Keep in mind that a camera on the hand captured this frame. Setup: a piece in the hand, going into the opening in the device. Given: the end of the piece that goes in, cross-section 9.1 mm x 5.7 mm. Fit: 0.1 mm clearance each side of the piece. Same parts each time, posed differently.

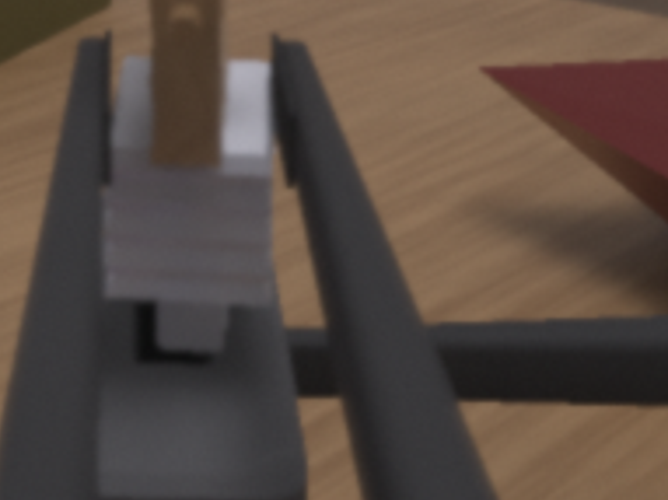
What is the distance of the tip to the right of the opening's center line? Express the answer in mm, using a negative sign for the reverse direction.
1.9
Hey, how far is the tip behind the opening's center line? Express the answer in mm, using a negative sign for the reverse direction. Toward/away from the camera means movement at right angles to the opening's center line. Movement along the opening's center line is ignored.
0.2
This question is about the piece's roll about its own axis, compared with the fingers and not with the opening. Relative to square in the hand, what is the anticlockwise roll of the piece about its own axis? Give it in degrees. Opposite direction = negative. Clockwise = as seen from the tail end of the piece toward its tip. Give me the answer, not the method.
-6
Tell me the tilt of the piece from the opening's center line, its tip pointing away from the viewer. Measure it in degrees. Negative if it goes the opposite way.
6

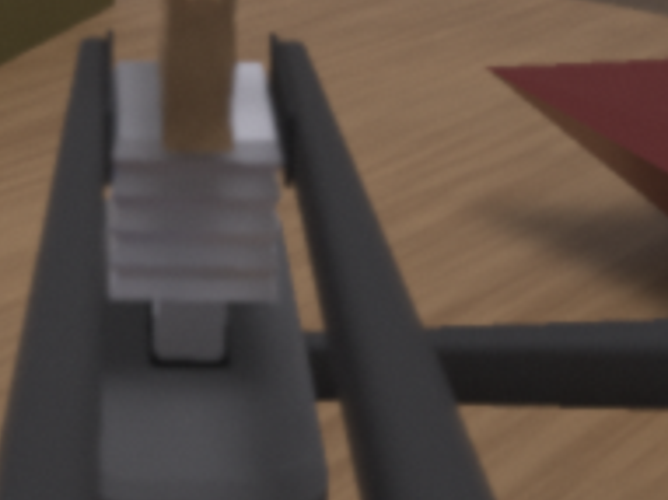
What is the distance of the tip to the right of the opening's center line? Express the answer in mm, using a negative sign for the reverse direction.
0.0
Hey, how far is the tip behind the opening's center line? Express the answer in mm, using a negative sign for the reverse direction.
0.0
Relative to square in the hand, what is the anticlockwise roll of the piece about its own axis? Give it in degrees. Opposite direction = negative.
0
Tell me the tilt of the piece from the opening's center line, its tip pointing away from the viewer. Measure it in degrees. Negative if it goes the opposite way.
0

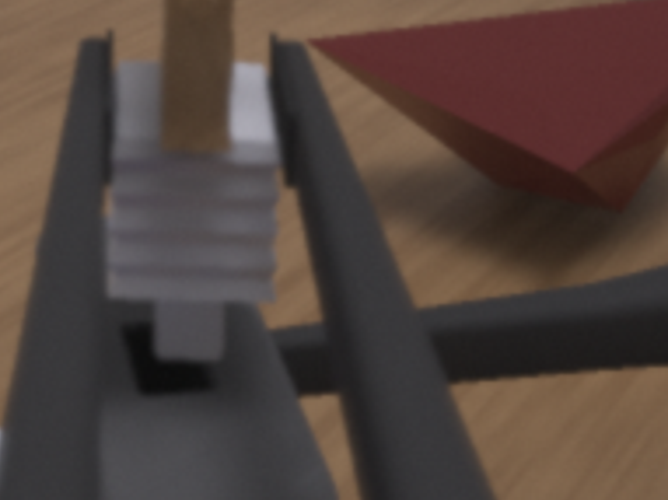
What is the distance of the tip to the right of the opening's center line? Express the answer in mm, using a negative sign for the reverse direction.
1.8
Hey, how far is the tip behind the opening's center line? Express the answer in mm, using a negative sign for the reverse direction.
0.4
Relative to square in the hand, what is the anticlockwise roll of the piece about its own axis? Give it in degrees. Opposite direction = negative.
-1
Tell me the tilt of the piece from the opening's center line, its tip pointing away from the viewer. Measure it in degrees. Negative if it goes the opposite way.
-1

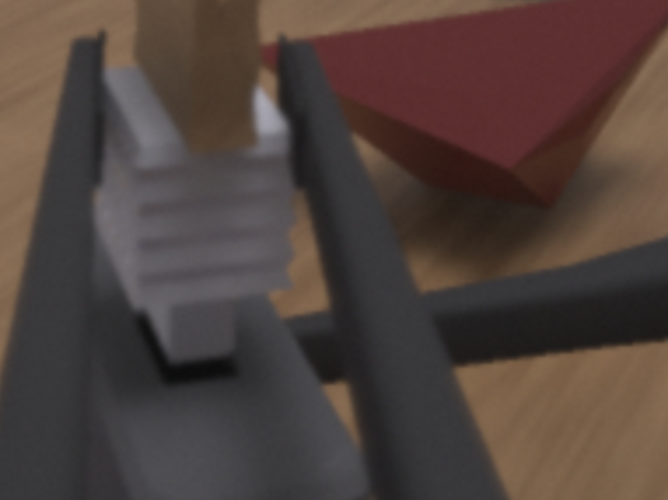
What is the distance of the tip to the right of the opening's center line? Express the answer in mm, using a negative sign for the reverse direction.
0.0
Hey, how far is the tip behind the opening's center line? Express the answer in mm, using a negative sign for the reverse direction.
0.0
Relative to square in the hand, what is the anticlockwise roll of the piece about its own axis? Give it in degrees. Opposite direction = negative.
14
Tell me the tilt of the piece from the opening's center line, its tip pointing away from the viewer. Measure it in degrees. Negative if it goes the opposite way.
0

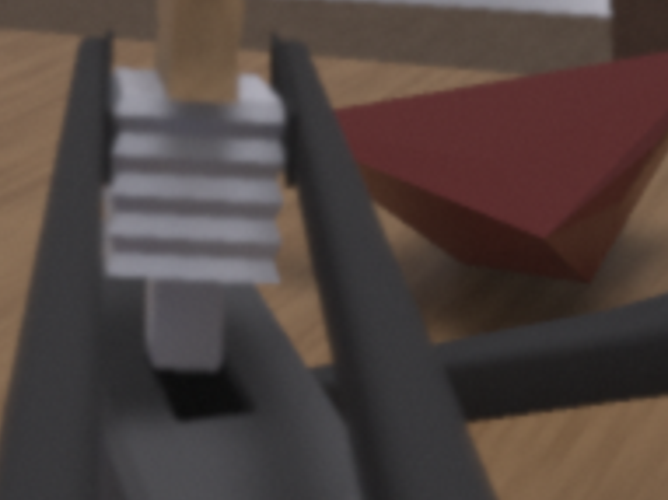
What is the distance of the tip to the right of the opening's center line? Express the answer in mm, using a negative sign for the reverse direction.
-1.5
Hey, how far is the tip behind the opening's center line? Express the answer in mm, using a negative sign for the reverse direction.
-0.5
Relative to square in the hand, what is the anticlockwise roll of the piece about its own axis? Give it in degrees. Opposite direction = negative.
2
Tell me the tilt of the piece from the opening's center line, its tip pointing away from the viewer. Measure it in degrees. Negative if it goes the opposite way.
-14

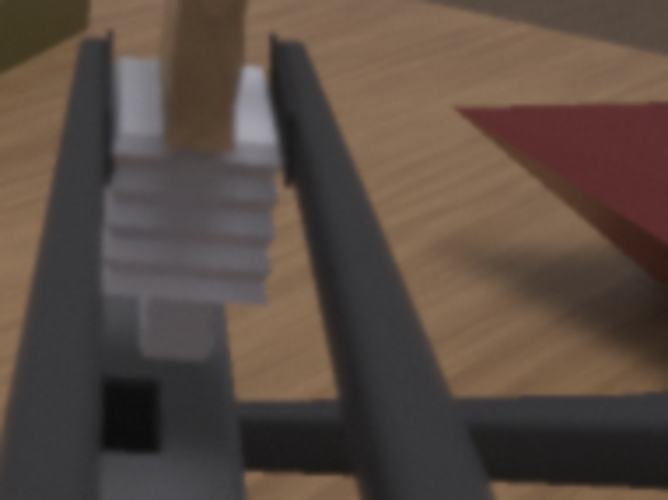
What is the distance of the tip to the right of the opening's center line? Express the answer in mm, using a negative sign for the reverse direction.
4.2
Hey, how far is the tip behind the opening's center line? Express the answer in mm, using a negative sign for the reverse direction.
1.6
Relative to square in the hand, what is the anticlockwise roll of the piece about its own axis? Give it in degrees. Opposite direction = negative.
0
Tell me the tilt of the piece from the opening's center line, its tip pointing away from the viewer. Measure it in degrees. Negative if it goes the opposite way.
0

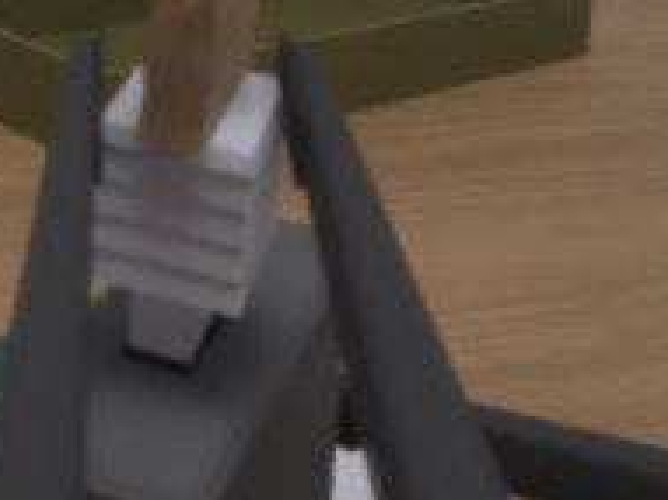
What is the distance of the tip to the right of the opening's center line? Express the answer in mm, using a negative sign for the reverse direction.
0.0
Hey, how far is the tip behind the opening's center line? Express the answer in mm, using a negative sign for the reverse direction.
-2.3
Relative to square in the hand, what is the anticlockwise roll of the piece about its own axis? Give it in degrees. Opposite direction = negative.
-17
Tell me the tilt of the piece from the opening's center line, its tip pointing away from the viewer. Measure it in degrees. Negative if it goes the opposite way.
0
